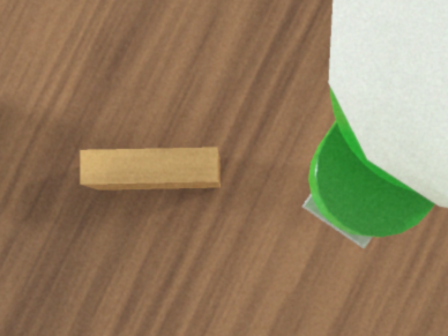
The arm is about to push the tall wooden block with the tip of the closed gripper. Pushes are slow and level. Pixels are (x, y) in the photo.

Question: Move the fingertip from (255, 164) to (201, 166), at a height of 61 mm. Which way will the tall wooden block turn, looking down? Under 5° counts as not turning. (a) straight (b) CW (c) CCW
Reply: a
